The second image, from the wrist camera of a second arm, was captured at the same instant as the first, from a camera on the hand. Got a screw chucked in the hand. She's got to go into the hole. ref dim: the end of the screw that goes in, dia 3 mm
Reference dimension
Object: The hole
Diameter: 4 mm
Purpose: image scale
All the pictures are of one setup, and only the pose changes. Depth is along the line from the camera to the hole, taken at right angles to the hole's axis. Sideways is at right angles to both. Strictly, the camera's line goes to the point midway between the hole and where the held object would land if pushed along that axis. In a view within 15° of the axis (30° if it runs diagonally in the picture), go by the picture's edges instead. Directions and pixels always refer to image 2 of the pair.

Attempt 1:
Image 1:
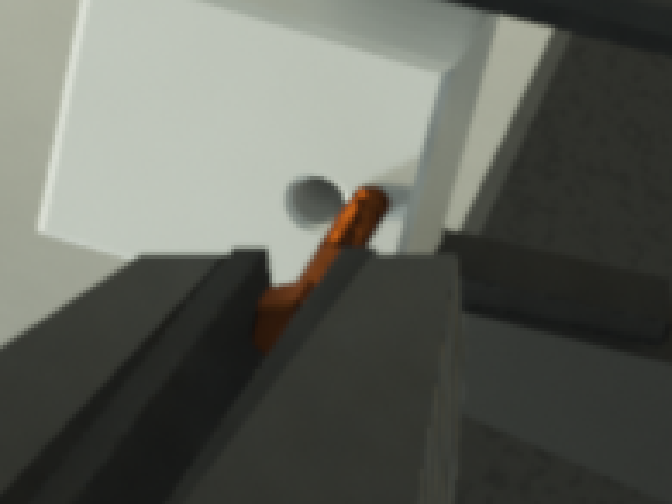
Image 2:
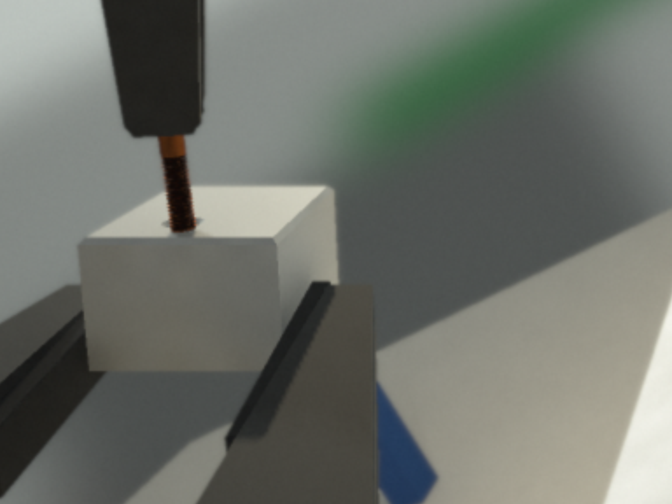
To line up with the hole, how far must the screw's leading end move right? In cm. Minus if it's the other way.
0.0
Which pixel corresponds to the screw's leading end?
(183, 229)
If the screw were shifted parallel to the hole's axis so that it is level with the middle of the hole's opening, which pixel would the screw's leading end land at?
(183, 231)

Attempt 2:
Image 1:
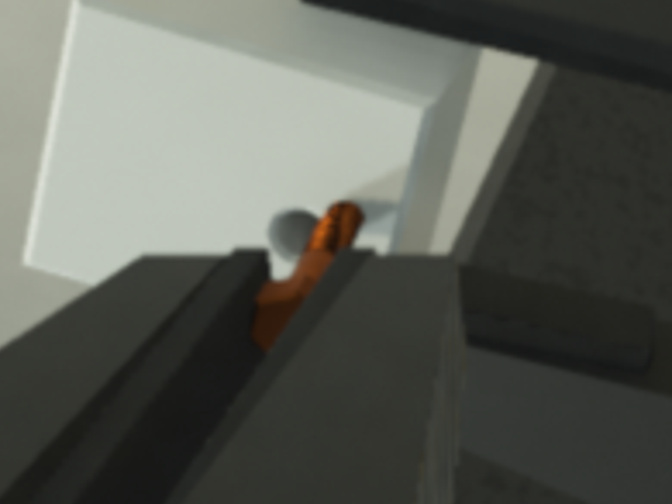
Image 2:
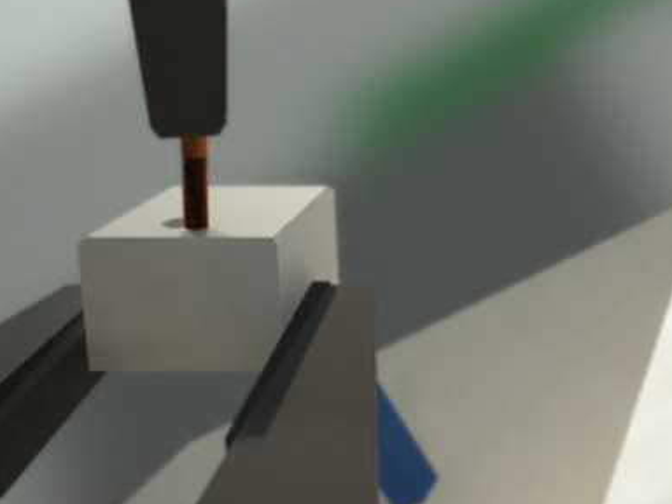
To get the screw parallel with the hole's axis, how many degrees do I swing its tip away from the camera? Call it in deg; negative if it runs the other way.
-7
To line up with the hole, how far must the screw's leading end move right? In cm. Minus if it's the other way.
-0.1
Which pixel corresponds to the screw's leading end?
(196, 226)
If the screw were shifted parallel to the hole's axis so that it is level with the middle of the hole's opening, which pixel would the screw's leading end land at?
(196, 229)

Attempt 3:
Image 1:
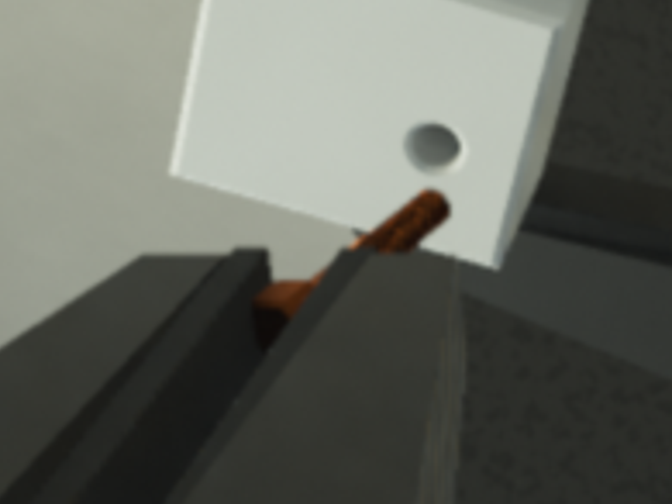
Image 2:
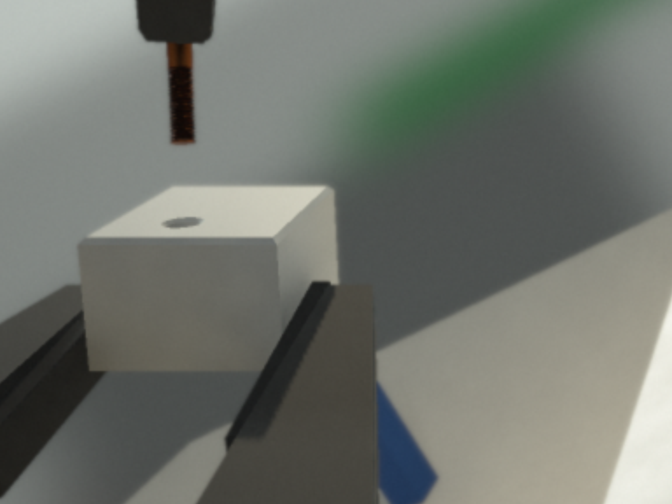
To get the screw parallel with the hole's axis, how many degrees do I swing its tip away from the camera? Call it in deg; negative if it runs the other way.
+19
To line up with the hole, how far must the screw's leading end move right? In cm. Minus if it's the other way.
-0.1
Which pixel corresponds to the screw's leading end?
(183, 143)
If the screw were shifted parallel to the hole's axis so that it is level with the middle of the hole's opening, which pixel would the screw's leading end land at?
(189, 228)

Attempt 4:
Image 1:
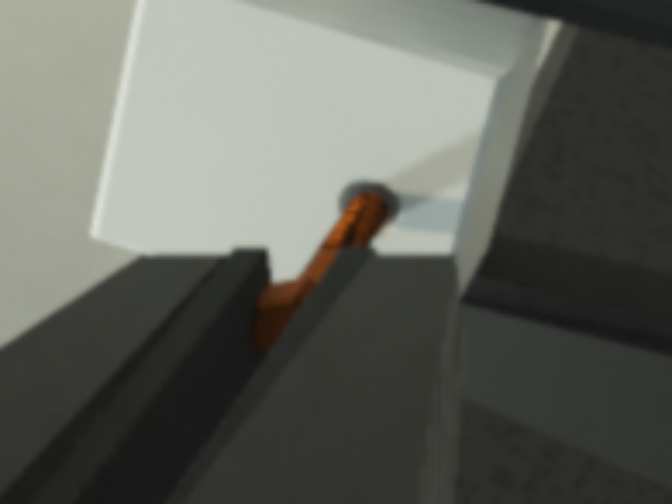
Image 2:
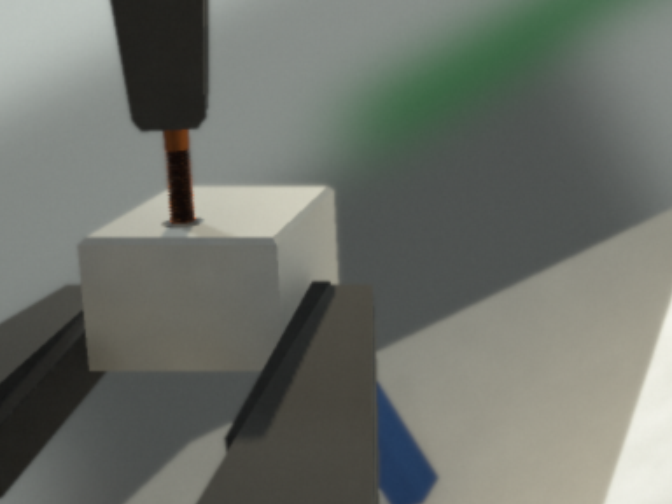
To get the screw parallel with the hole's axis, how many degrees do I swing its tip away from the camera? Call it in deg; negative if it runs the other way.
0
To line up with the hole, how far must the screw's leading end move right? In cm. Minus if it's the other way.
0.0
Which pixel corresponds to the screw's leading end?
(182, 221)
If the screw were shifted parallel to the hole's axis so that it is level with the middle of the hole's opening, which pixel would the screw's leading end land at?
(182, 222)

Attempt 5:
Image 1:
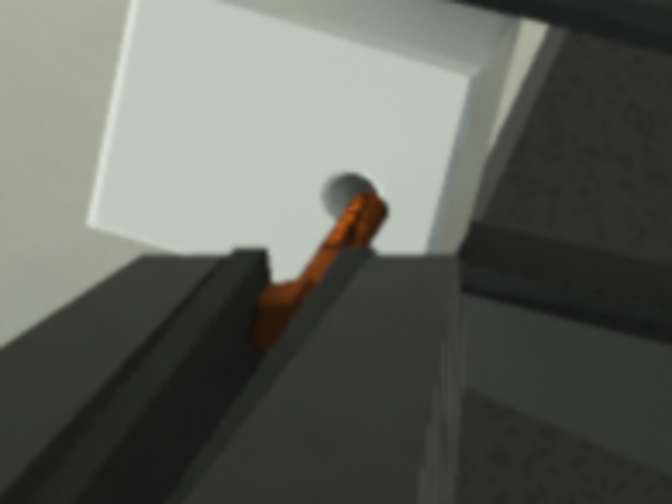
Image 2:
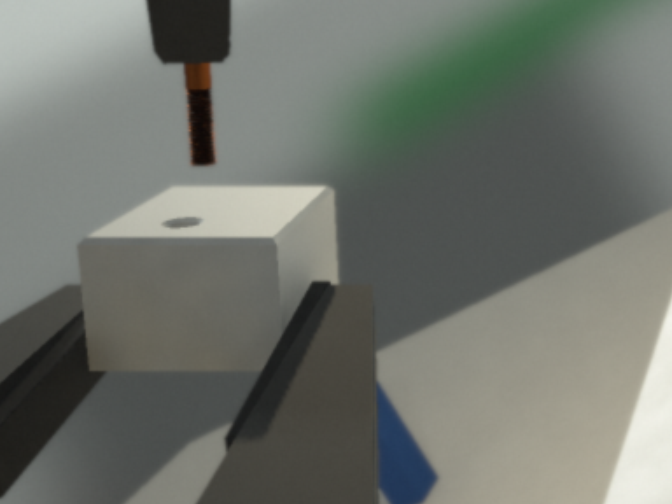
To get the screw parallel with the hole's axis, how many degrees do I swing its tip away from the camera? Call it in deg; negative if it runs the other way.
0
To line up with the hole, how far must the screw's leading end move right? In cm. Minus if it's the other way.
-0.3
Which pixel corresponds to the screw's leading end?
(203, 164)
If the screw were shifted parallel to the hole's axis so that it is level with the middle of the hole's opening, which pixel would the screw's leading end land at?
(208, 229)
